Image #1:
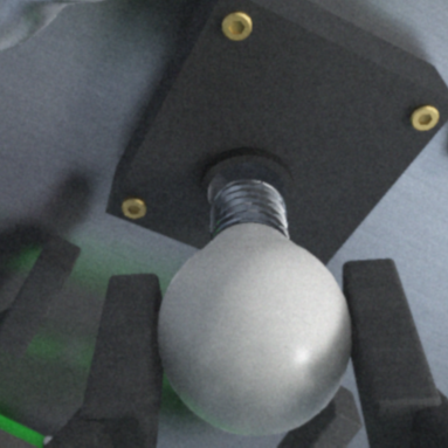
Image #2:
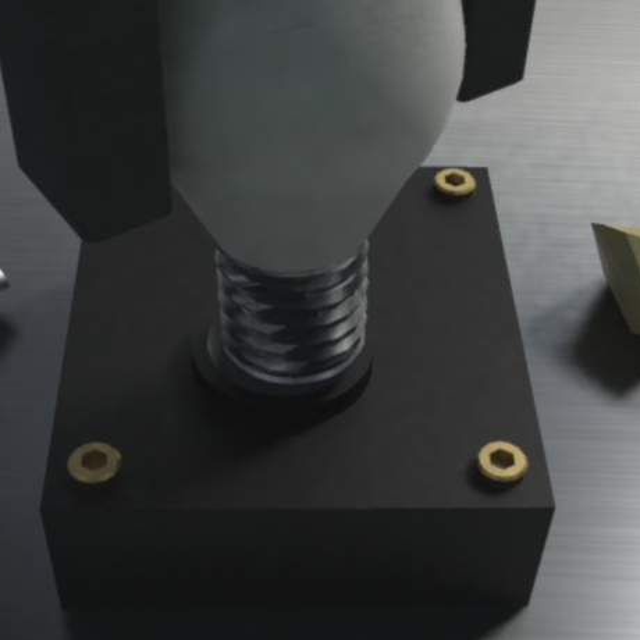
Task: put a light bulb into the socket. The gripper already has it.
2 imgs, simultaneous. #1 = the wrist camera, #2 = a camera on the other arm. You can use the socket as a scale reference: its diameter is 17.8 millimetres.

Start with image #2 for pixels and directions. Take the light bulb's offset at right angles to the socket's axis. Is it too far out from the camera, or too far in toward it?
Too far in toward the camera, 2.0 mm.
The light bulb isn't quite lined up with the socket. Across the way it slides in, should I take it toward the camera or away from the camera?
away
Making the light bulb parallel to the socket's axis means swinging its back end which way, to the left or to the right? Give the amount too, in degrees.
2° right
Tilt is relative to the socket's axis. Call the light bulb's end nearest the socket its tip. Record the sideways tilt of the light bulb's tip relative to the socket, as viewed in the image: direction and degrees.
Right, 2°
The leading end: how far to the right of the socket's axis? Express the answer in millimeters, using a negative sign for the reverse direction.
1.3
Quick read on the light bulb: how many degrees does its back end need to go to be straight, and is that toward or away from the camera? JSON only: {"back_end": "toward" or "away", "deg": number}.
{"back_end": "toward", "deg": 3}
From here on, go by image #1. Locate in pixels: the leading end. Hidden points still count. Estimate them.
[247, 208]
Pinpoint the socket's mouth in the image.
[246, 194]
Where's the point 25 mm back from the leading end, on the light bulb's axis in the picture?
[251, 283]
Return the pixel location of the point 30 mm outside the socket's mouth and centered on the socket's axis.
[252, 291]
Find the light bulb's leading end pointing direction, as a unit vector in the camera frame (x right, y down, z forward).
[0.03, -0.51, 0.86]
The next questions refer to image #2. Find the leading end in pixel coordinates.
[293, 341]
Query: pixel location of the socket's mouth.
[282, 341]
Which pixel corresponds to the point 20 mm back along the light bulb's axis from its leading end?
[290, 199]
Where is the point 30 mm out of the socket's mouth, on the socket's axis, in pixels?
[285, 128]
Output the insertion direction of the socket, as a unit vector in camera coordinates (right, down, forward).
[-0.04, 0.67, 0.74]
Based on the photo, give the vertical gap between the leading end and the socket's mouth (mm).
1.9
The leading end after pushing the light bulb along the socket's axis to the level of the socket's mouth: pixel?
[293, 353]
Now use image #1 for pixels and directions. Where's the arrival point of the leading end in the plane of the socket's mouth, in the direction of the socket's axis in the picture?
[247, 203]
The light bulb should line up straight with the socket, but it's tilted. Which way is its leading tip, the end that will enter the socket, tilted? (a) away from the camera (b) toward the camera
a
